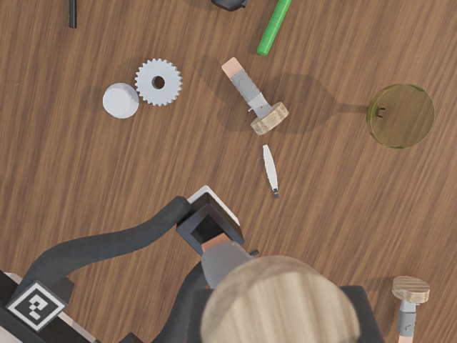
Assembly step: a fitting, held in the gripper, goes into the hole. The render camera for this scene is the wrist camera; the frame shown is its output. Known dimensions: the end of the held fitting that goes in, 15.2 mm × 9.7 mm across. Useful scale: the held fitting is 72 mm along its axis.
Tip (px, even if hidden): (216, 253)
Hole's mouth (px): (210, 236)
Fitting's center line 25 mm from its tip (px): (233, 276)
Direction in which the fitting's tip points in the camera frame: [-0.26, -0.11, 0.96]
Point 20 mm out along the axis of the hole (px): (214, 260)
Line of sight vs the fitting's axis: 22°
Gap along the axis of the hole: 12.6 mm
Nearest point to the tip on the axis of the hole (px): (213, 250)
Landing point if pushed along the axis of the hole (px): (213, 238)
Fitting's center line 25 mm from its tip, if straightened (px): (222, 290)
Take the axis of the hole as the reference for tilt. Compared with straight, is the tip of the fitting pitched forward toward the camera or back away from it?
The tip is pitched back away from the camera.
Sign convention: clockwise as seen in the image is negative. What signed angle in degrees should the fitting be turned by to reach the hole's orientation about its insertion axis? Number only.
26
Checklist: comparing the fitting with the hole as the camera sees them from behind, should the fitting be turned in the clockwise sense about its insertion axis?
No
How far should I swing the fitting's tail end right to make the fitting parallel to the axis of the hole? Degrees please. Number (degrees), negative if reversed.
-10
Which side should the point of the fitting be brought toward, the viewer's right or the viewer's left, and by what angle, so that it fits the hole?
The viewer's right, 10°
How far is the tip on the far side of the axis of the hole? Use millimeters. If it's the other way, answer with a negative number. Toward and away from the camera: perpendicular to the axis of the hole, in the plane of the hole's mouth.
1.4
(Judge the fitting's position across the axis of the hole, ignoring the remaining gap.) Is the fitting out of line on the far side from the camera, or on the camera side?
On the far side from the camera, 1.4 mm.
